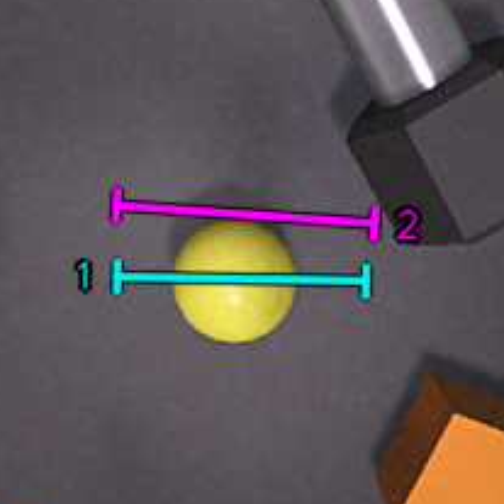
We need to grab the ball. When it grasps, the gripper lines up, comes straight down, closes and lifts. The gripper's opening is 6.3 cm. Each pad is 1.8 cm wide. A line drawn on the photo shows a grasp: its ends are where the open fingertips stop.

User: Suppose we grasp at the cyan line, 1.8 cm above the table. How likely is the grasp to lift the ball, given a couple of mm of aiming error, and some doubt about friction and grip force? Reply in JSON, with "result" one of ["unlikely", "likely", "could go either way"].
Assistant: {"result": "likely"}
